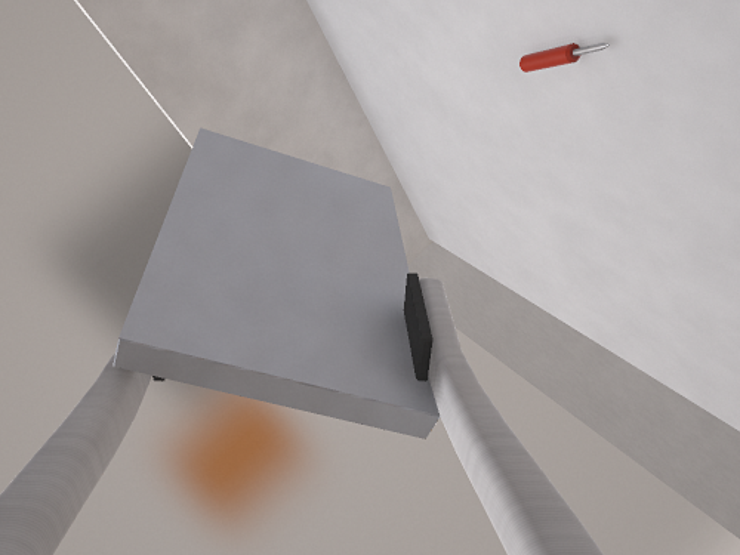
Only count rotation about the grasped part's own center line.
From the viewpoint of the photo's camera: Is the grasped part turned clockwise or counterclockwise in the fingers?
clockwise
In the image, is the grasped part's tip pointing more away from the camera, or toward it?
away
